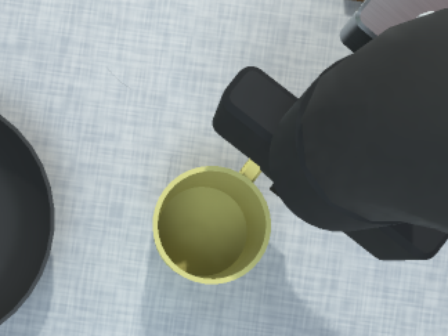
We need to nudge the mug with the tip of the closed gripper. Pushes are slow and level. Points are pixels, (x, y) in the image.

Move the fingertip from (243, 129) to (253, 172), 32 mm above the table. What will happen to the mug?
It slides, and turns clockwise by about 20° (seen from above).
